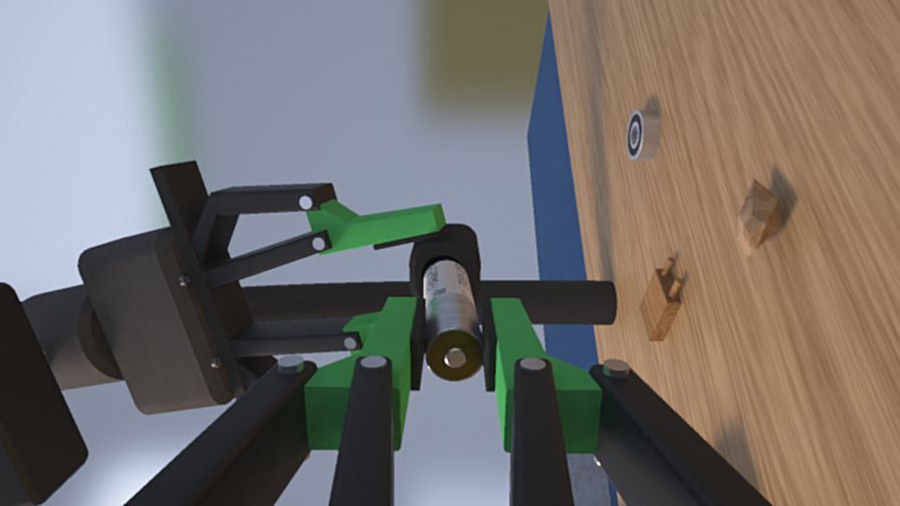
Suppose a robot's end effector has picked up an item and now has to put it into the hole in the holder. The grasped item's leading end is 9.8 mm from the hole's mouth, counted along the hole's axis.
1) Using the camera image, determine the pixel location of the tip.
[445, 281]
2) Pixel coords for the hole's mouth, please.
[443, 275]
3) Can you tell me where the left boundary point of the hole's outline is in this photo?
[421, 274]
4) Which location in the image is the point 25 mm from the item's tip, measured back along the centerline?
[450, 312]
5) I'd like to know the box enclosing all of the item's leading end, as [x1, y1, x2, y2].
[424, 260, 467, 301]
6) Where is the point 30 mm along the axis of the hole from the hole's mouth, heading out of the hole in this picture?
[440, 308]
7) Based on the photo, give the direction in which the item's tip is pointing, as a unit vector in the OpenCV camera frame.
[-0.06, -0.31, 0.95]
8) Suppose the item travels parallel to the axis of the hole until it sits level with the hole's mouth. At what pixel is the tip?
[446, 271]
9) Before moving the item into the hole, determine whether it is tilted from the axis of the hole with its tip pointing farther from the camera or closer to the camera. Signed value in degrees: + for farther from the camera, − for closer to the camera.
-1
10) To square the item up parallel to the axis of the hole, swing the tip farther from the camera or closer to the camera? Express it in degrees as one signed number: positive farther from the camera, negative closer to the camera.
1
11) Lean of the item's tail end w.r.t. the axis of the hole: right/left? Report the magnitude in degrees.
4 deg right
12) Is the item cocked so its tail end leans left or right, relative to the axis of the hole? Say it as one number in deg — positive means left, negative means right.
-4
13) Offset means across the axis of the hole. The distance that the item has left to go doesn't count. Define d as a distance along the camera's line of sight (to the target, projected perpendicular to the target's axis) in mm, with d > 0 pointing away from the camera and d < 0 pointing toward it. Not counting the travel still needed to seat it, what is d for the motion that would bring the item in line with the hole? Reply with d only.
1.5
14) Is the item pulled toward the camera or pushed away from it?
pulled
